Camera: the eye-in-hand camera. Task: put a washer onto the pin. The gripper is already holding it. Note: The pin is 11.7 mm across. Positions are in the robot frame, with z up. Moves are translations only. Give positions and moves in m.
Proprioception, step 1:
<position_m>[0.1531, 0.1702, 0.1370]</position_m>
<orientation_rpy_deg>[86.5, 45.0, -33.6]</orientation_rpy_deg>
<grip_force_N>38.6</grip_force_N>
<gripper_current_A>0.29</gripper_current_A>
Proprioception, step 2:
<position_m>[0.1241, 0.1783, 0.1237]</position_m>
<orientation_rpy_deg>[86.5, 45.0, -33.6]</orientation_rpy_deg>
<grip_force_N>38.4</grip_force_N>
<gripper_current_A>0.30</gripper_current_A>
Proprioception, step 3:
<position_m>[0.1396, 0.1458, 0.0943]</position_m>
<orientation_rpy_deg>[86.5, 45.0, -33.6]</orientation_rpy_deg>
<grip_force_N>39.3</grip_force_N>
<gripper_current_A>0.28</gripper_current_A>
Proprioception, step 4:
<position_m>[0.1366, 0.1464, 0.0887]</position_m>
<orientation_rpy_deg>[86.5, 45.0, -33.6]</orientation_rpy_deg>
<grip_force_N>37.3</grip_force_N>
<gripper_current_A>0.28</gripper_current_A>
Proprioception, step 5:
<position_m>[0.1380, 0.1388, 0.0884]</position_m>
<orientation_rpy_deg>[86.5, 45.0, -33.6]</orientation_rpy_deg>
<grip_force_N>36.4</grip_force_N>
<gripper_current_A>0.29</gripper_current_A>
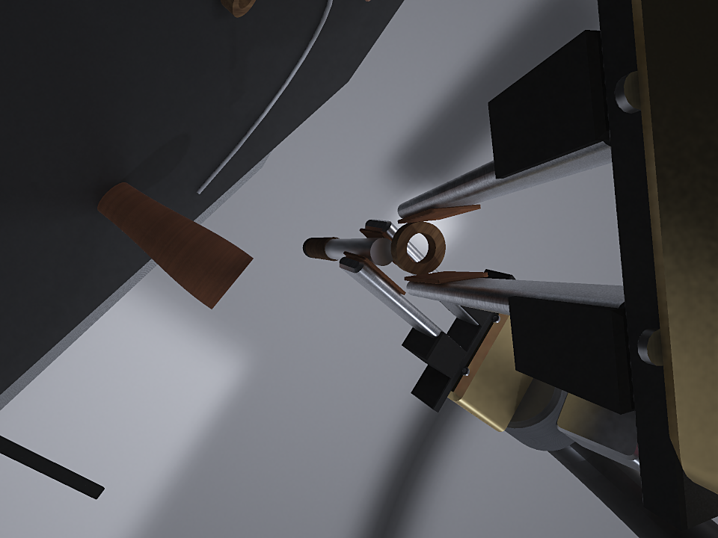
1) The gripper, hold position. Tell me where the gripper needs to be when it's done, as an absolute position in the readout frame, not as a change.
[0.1380, 0.1388, 0.0884]
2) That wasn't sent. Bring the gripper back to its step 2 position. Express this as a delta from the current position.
[-0.0139, 0.0395, 0.0353]
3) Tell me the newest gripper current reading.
0.29 A
